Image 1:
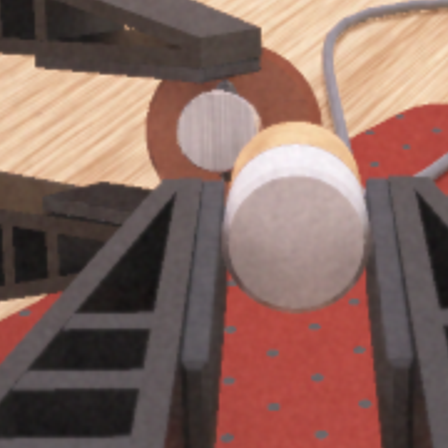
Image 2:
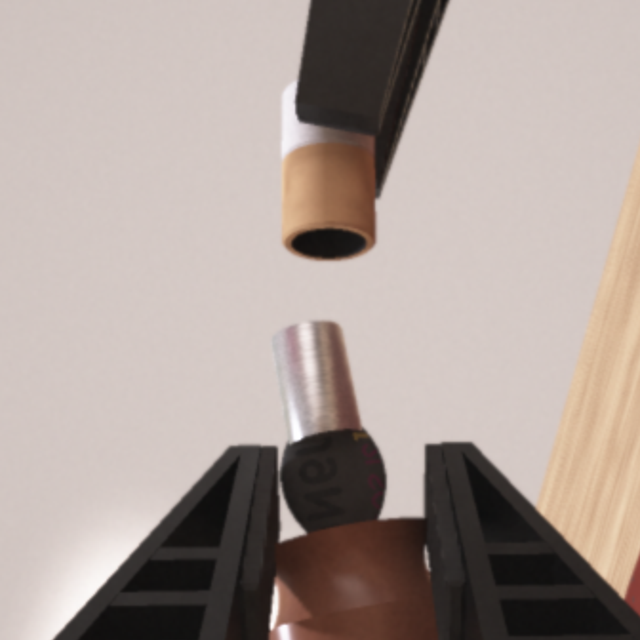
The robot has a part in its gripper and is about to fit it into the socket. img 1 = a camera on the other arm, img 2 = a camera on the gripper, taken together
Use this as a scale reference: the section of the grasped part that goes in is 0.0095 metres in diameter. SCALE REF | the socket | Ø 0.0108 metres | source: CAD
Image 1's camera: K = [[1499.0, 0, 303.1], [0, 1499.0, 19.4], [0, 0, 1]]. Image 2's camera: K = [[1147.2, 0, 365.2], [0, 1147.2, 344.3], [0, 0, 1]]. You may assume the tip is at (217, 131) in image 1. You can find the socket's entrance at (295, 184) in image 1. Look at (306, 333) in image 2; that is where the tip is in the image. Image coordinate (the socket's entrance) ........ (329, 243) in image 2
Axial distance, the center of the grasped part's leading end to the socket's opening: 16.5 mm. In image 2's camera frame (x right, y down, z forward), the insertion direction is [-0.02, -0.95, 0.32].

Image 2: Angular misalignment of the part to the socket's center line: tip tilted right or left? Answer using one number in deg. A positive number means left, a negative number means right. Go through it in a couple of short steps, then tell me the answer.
Tip at (306, 333)
30 mm back along its center line: (349, 563)
If it were straight, that would be at (306, 567)
The difference has a component of 43.1 px right
At about 8.25 px/mm, that's 43.1 / 8.25 = 5.2 mm
Its tail end leans asin(5.2 / 30) = 10° that way, so its tip points left
Answer: 10

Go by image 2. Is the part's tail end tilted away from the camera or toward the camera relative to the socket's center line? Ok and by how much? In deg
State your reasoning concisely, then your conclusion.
If it were straight, the part would be seen about 71° from end-on
It's seen about 71° from end-on
Its tail end leans 71 - 71 = 0°
Answer: 0°

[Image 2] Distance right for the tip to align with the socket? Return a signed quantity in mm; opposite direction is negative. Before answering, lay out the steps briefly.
Tip at (306, 333), socket at (329, 243)
Gap along the axis ≈ 16.5 mm
Pushed straight in, it lands at (306, 217)
Its miss has a component of 22.7 px left
Scale that way ≈ 7.27 px/mm
Offset = 22.7 / 7.27 = 3.1 mm
Answer: 3.1

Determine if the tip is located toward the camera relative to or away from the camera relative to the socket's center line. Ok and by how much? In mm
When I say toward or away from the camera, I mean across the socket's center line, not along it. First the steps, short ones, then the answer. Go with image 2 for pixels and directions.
Image 2: tip at (306, 333), socket at (329, 243)
Image 1: tip at (217, 131), socket at (295, 184)
Let g be the gap along the axis, d the offset away from image 2's camera, and s the offset to the right in image 2
s ≈ -3.1 mm
In image 2 it looks 11.5 mm out along the axis: 0.92 g + 0.4 d = 11.5
In image 1 it looks -9.0 mm across the axis (right is positive): 1.0 d + 0.05 s = -9.0
Solving: g = 16.3 mm, d = -8.8 mm
Answer: Toward, 8.8 mm

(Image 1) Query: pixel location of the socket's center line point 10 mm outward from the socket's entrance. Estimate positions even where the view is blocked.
(295, 165)

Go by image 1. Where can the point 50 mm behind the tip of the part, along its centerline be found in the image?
(238, 130)

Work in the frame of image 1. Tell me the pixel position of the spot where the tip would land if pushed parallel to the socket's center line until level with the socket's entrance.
(209, 160)
